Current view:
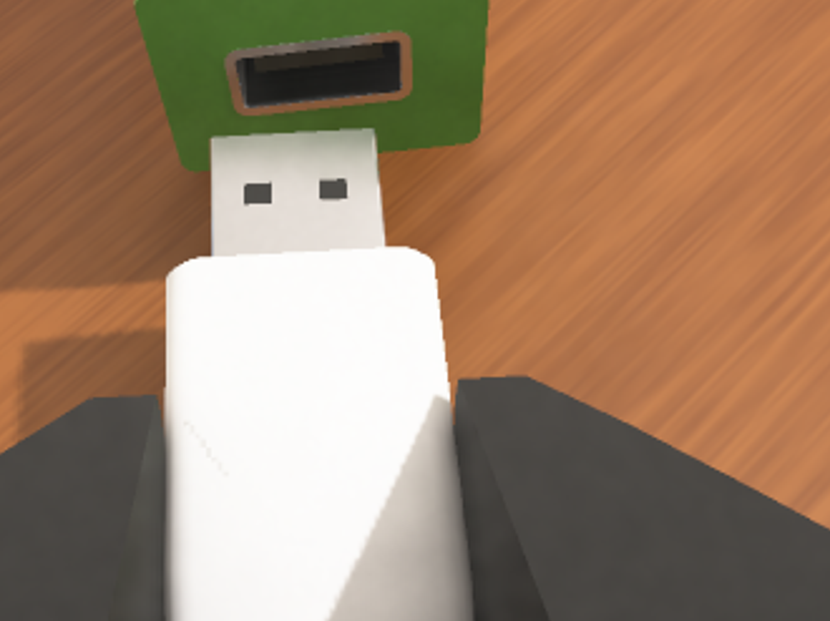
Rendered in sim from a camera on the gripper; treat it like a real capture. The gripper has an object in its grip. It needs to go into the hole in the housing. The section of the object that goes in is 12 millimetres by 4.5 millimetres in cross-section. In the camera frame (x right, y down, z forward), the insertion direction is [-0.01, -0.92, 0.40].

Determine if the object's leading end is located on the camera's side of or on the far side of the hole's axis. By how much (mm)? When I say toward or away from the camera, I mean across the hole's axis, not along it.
Far side, 1.6 mm
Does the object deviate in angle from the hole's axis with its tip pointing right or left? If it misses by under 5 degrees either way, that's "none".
none
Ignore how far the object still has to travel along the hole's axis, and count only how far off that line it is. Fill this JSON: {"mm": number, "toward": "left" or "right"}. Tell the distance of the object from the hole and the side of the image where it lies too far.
{"mm": 2.2, "toward": "left"}
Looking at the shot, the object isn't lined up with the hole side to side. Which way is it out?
Left
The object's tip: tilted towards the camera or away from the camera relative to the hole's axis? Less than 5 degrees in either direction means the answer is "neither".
neither
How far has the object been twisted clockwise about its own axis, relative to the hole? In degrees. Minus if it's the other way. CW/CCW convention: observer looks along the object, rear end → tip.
5
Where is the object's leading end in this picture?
[293, 153]
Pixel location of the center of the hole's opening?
[319, 75]
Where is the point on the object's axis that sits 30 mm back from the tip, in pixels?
[313, 520]
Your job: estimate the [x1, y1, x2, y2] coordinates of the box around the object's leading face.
[209, 125, 375, 179]
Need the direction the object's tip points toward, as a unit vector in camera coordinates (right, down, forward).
[-0.04, -0.92, 0.40]
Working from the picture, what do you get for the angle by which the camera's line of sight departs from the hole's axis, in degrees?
42 degrees
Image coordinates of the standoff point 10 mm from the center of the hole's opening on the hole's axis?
[323, 178]
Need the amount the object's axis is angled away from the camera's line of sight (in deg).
46 degrees
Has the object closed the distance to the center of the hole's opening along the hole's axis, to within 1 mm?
No
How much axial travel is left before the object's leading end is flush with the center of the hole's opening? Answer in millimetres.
6.0 mm
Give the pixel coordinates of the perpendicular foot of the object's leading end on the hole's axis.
[321, 136]
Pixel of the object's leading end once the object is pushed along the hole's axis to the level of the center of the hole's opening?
[291, 93]
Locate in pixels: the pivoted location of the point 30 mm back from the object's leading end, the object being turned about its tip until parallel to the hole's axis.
[300, 521]
